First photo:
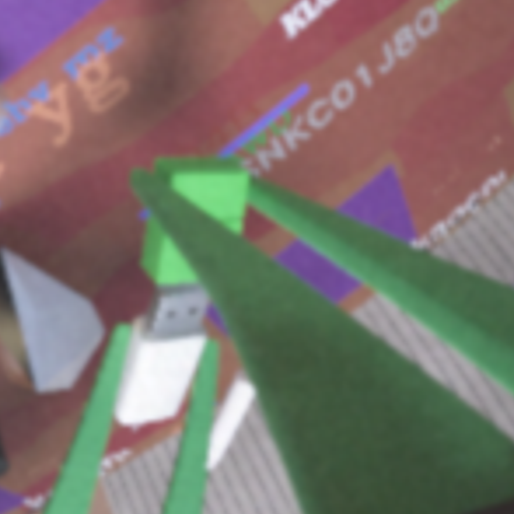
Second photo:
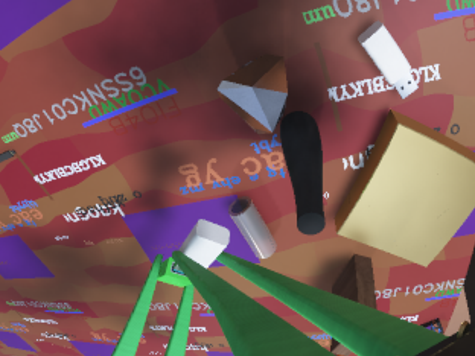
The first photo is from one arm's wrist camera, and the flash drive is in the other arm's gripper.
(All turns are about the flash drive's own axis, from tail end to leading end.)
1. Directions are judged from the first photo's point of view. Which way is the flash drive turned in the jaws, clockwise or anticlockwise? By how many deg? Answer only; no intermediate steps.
anticlockwise, 24°

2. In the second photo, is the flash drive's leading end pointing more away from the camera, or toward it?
away

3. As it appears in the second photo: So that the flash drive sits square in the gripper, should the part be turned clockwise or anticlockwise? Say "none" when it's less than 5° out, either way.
anticlockwise
